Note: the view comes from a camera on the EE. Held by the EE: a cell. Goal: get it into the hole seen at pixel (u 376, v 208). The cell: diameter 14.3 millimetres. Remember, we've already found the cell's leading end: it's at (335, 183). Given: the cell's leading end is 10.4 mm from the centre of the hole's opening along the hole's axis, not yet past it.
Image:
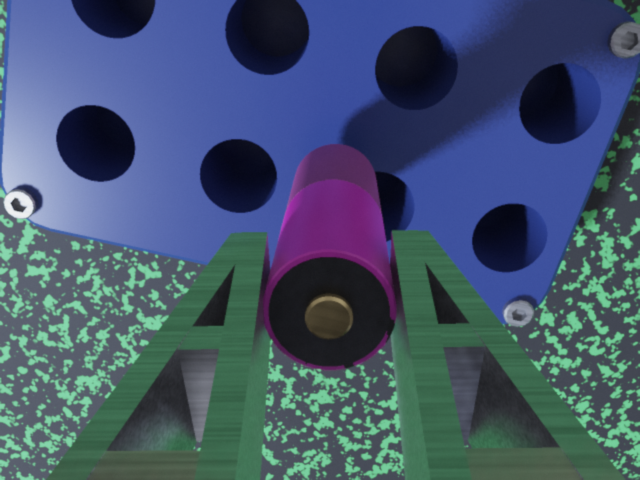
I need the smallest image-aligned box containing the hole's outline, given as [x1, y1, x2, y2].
[338, 171, 414, 243]
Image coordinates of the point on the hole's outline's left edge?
(338, 213)
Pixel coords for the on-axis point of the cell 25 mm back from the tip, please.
(332, 232)
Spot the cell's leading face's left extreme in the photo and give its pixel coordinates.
(295, 188)
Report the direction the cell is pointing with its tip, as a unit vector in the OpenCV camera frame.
[0.03, -0.35, 0.94]
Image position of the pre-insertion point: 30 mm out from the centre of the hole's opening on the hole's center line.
(389, 275)
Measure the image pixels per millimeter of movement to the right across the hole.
5.2
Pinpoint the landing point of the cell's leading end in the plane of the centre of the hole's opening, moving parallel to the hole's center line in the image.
(334, 166)
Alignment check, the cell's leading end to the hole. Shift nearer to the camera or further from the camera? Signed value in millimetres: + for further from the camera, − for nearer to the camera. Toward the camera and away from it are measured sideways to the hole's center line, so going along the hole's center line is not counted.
9.4
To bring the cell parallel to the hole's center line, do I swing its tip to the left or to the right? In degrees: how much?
1 degree left
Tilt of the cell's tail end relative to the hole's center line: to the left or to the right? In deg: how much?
1 degree left
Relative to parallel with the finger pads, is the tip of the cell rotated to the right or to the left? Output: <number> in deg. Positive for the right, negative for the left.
1
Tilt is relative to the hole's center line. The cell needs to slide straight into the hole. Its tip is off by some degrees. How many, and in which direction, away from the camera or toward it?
2 degrees, away from the camera.
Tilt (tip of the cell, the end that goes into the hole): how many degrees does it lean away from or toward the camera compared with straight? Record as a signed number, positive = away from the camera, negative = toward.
2°
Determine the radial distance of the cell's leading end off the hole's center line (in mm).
11.6
